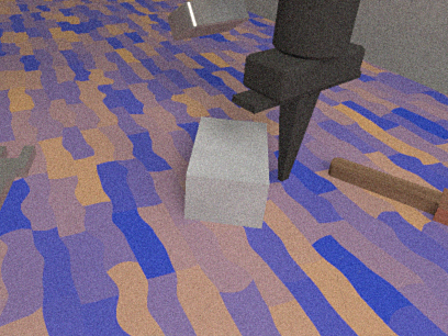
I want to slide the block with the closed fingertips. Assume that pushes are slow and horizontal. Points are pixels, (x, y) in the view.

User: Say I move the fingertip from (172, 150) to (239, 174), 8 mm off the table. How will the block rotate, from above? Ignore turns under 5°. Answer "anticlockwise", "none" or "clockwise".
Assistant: clockwise
